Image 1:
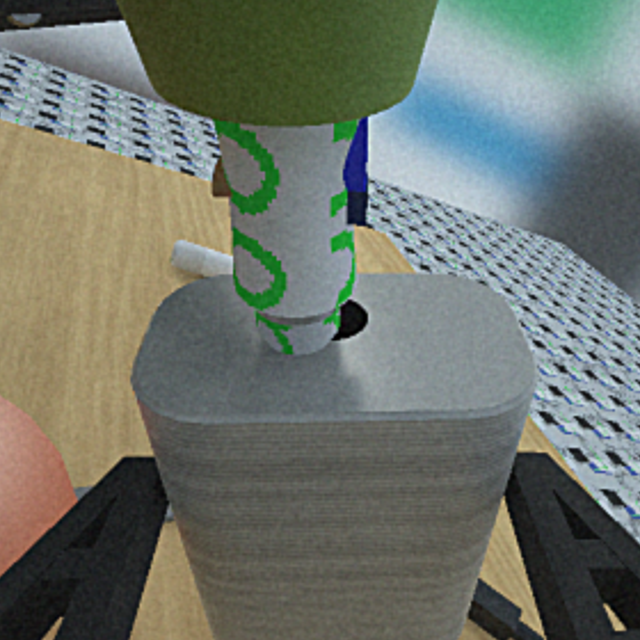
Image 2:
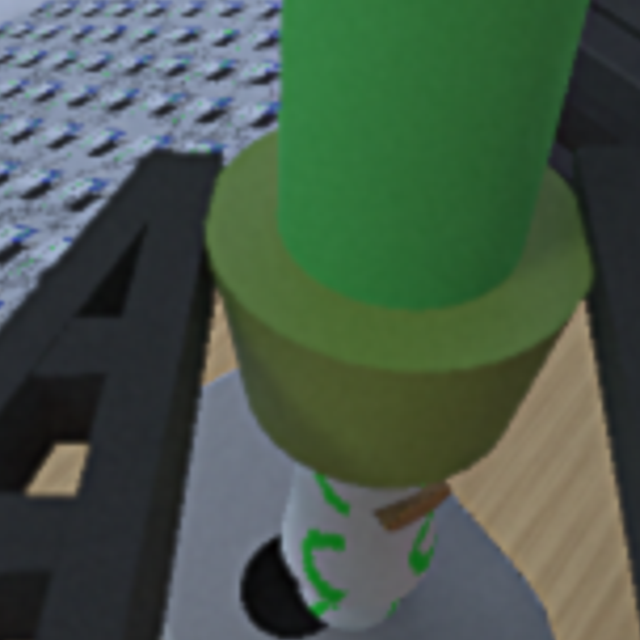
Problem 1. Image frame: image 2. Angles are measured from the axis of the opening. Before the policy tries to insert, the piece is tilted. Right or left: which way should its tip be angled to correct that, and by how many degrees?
Right, 4 degrees
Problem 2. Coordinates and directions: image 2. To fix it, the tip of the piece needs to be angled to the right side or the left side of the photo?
It needs to be angled to the right side.
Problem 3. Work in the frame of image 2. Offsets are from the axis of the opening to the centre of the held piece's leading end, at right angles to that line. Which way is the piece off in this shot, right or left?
It's off to the right.
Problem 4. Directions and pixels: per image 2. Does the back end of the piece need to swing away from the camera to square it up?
No
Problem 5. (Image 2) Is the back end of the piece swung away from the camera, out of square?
Yes
